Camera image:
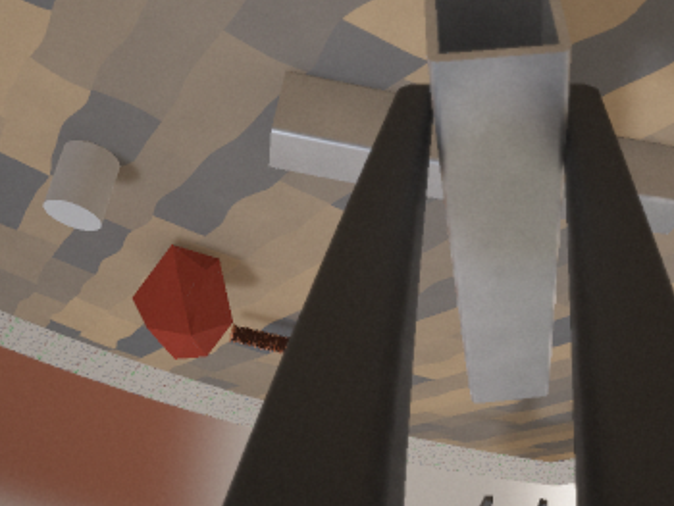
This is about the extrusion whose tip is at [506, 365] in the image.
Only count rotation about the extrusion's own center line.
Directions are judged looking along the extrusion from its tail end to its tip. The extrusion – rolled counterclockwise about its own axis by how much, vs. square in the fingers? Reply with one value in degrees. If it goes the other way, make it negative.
7
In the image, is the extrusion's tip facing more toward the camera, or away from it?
Away
